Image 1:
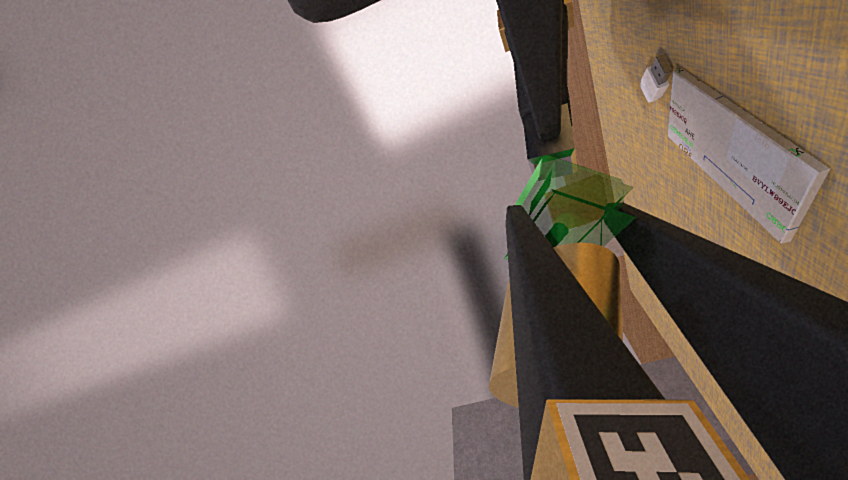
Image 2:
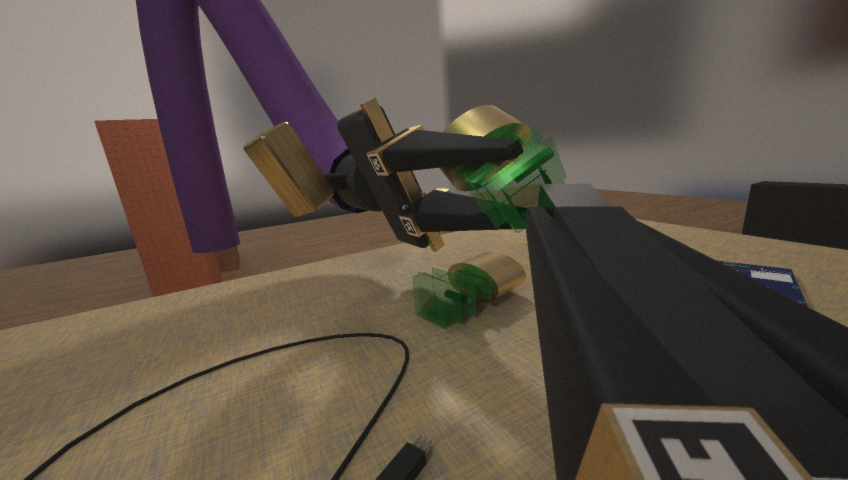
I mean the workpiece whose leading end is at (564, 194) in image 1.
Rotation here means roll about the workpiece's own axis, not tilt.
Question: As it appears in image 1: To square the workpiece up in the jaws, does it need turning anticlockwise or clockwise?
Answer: anticlockwise
